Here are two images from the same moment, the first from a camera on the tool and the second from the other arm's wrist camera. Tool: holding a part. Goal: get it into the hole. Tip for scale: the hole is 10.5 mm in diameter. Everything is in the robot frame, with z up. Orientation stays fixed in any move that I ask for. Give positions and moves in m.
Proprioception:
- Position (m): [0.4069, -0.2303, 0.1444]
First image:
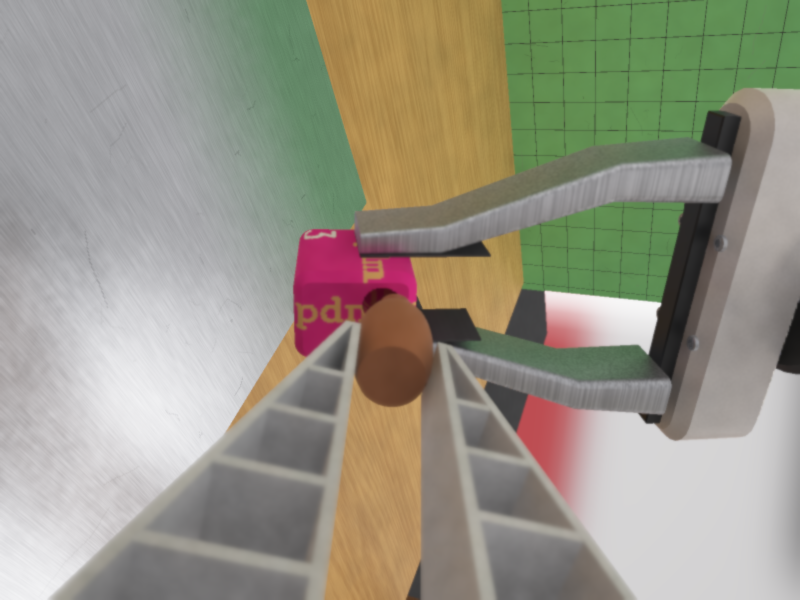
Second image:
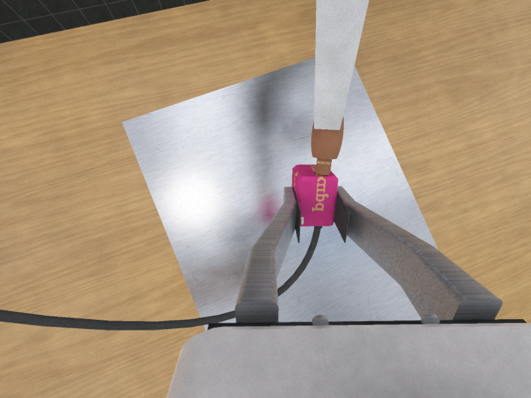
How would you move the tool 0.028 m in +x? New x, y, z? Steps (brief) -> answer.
Now at [0.4069, -0.2303, 0.1444]
Move by [0.0280, 0.0000, 0.0000]
x: 0.4069 + 0.0280 = 0.4349
y: -0.2303 + 0.0000 = -0.2303
z: 0.1444 + 0.0000 = 0.1444
Answer: [0.4349, -0.2303, 0.1444]
